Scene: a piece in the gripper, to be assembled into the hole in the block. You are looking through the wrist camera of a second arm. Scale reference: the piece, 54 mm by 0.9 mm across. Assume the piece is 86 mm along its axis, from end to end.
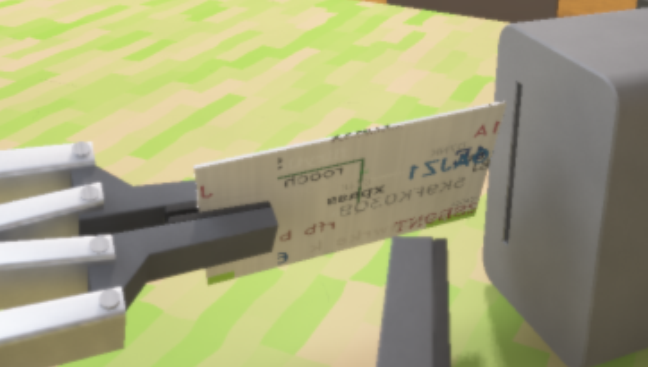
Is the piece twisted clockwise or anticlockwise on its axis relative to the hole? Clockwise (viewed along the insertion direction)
Clockwise

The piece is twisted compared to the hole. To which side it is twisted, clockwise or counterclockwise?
Clockwise

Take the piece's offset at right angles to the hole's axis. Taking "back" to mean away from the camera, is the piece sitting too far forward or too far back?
too far forward

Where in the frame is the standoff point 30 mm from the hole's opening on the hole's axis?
(425, 184)

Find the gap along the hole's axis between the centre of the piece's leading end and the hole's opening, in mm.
9.8

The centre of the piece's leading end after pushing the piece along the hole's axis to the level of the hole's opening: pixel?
(517, 156)

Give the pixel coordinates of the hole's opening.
(511, 166)

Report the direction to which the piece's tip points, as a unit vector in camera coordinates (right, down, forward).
[0.92, -0.18, 0.34]

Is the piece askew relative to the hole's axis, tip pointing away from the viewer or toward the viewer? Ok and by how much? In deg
5° toward

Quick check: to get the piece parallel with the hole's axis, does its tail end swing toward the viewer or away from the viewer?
Toward

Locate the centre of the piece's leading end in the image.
(489, 162)
